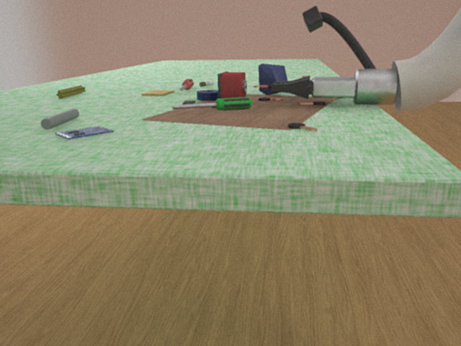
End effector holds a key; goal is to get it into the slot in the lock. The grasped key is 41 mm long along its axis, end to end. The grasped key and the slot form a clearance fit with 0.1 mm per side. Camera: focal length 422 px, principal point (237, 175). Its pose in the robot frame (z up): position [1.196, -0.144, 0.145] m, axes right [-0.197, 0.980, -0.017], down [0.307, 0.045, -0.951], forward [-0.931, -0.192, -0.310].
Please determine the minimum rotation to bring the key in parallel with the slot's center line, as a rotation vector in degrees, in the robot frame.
[0, 0, 0]
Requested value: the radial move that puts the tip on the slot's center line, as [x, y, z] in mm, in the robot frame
[0.0, 0.0, -0.1]
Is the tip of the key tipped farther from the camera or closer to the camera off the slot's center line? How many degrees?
Can't tell exactly from this view: probably between 29 degrees closer and 15 degrees farther. I'd look again from closer, or from another side.
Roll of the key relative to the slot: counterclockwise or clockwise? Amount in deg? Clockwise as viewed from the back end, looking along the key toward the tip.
Unclear from this view: somewhere between 30 degrees clockwise and 53 degrees counterclockwise. I'd look again from closer, or from another side.
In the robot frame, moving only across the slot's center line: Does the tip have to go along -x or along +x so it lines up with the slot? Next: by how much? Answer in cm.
Hard to tell from this view: somewhere between 0.60 cm -x and 2.50 cm +x. I'd look again from closer, or from another side.
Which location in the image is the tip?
(253, 86)
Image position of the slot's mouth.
(245, 86)
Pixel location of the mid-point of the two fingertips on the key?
(272, 86)
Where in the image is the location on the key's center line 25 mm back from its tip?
(269, 86)
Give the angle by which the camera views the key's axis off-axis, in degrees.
81 degrees
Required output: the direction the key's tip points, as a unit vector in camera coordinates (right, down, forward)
[-0.98, -0.05, 0.19]
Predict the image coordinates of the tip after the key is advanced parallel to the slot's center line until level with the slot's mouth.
(245, 86)
